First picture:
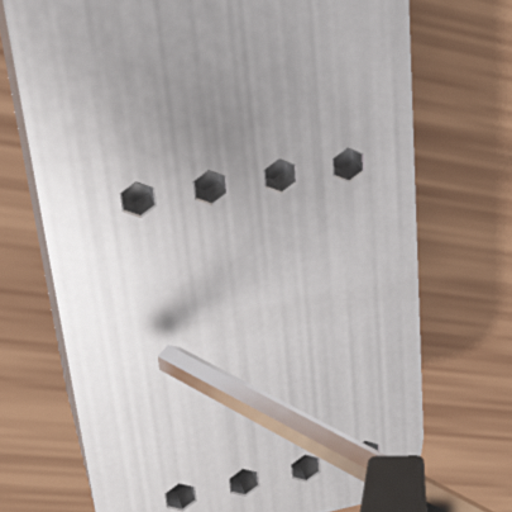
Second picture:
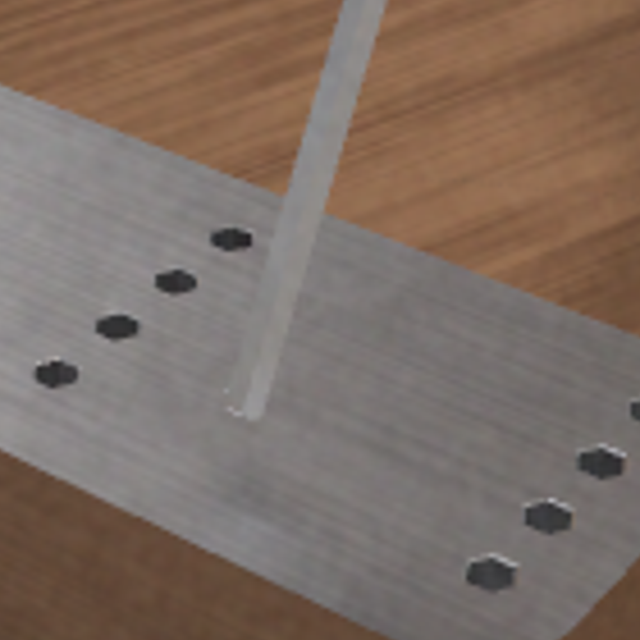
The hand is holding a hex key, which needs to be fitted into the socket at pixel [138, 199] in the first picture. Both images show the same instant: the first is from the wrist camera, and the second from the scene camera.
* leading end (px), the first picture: (168, 357)
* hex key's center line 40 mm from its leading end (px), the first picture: (408, 486)
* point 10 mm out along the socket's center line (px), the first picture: (153, 234)
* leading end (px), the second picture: (242, 411)
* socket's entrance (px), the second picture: (55, 372)
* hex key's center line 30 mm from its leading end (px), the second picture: (349, 53)
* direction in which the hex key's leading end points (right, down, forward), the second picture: [-0.26, 0.94, 0.23]
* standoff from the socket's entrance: 4 mm
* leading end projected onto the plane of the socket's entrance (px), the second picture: (241, 454)
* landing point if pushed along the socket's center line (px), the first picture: (161, 340)

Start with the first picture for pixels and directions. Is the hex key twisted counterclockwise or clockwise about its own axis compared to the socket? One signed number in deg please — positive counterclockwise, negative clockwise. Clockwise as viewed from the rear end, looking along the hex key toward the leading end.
-2

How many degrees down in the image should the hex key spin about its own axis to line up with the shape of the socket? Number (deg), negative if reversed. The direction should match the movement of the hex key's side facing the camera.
+2

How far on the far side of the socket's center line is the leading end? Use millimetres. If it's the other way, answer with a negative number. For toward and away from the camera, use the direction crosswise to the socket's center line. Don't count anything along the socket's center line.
+19

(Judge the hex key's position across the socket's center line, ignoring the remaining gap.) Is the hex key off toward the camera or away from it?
away

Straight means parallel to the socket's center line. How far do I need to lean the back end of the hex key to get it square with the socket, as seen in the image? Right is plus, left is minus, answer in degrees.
-26°
